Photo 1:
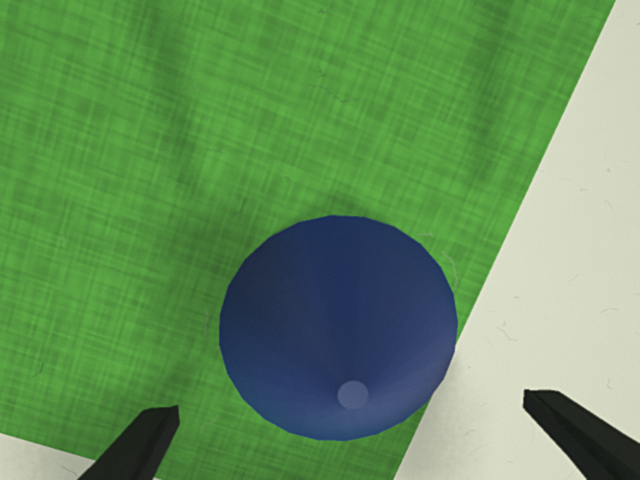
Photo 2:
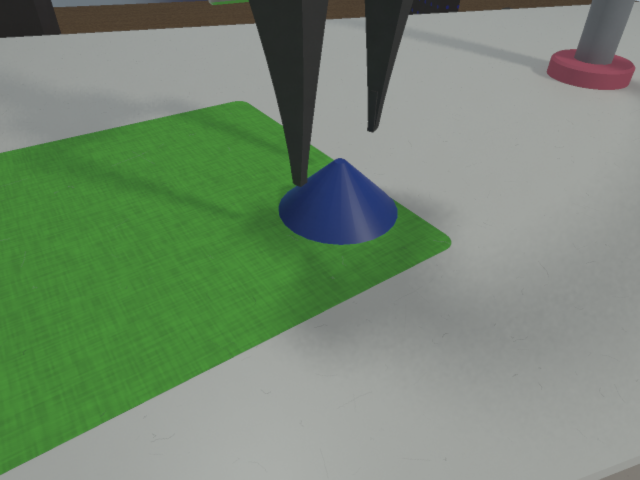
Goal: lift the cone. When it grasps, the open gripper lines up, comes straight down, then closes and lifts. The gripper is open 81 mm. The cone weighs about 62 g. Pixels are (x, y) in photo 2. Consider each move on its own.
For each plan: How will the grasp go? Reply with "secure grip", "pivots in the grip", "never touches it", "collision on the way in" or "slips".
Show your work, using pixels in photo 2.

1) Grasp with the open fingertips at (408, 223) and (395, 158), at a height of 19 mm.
Way in: clear.
Between the pads: nothing. They close 17 mm short of it.
Answer: never touches it

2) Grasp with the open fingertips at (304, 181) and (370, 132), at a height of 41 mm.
Way in: clear.
Between the pads: nothing. They close 5 mm short of it.
Answer: never touches it
